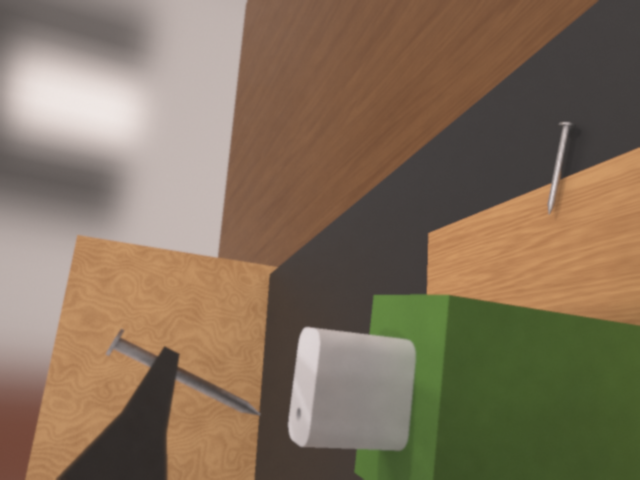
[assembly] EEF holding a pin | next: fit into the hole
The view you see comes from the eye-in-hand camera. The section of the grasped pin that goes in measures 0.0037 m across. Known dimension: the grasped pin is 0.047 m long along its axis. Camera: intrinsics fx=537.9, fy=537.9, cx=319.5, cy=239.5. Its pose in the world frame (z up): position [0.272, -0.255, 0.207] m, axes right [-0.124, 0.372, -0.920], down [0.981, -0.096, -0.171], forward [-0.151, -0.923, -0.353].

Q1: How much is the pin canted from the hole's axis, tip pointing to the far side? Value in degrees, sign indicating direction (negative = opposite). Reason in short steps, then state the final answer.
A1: If it were straight, the pin would be seen about 73° from end-on
It's seen about 76° from end-on
Its rear end leans 76 - 73 = 3° to the far side, so its tip points to the near side
Answer: -3

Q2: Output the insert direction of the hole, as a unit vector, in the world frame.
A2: [0.00, 0.00, -1.00]

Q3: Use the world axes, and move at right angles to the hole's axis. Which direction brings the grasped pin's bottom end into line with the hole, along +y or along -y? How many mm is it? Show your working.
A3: Move toward the bottom of the picture ≈ -0.7 mm, along [0.98, 0.18, 0.00]
Move to the far side ≈ -2.2 mm, along [0.18, -0.98, 0.00]
y: -0.7 × 0.18 + -2.2 × -0.98 = 2.0 mm
Answer: 2.0 mm +y

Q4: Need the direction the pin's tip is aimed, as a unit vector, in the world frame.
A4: [0.35, 0.10, -0.93]

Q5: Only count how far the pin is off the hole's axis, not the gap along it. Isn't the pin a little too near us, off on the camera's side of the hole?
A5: No

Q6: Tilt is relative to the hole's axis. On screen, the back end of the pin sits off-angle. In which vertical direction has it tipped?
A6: Up
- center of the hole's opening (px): (298, 414)
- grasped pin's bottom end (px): (260, 414)
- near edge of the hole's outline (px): (300, 414)
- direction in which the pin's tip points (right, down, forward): [0.85, 0.49, 0.18]
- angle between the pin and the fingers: 90°
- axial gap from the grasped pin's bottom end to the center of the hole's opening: 11.2 mm
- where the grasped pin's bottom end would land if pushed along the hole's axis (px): (295, 416)
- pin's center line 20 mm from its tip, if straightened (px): (192, 410)
